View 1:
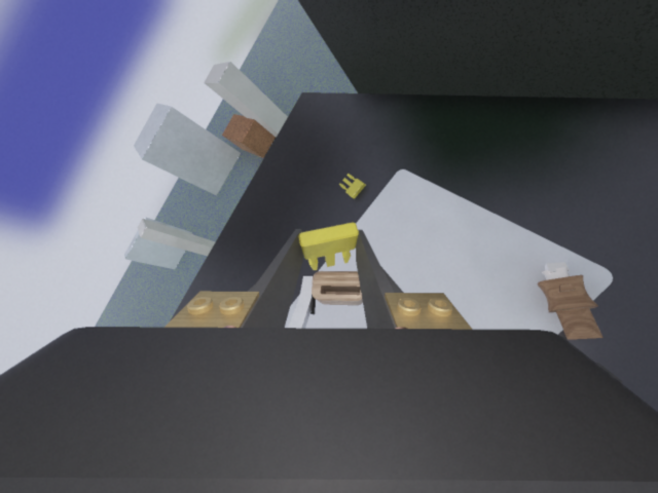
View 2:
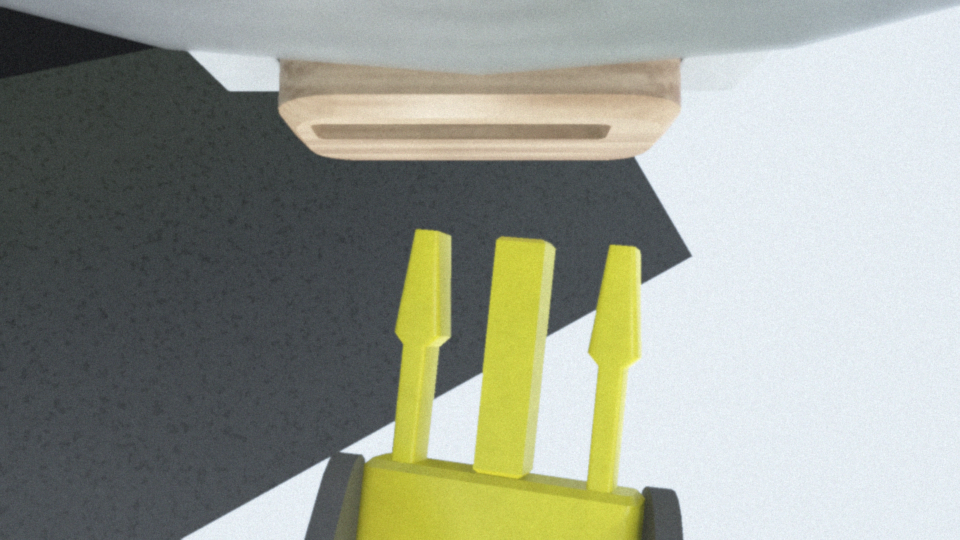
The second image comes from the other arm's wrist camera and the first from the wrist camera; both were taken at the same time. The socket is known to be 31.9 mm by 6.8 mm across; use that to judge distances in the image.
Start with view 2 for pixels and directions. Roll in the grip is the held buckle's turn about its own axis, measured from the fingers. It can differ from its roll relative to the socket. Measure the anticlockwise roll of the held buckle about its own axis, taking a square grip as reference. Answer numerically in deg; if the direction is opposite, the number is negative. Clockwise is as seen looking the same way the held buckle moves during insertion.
13

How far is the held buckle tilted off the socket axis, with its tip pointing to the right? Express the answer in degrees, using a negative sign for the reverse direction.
6

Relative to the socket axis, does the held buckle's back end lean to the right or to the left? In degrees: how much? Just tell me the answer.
6° left

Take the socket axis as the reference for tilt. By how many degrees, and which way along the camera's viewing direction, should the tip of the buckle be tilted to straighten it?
3° away from the camera

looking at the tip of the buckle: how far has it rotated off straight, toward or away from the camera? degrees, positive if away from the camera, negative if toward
-3°

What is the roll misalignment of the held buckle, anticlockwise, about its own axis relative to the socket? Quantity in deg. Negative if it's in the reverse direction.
15

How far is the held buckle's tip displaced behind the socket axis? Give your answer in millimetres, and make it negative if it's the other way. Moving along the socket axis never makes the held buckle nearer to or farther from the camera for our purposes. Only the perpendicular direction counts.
19.9

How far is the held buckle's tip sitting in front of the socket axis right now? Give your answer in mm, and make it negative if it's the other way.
-19.9
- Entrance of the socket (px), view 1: (340,290)
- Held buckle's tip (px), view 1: (330,262)
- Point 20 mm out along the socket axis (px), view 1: (338,285)
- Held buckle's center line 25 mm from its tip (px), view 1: (329,251)
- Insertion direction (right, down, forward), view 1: [0.10, 0.36, 0.93]
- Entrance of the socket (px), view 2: (461,132)
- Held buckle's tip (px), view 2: (526,240)
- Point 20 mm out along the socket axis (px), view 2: (460,316)
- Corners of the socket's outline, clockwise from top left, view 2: (308,124), (612,124), (604,139), (319,139)
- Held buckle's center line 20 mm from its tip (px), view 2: (510,397)
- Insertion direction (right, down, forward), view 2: [0.00, -0.99, 0.10]
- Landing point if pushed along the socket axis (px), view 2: (526,169)
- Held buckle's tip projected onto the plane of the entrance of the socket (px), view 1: (331,266)

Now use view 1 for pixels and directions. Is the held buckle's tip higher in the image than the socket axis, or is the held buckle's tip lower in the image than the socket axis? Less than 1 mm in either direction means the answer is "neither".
Higher

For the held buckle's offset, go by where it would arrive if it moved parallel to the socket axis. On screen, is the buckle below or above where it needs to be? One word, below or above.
above

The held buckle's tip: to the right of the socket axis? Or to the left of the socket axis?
Left

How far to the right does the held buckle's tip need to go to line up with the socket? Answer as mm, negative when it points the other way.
7.2
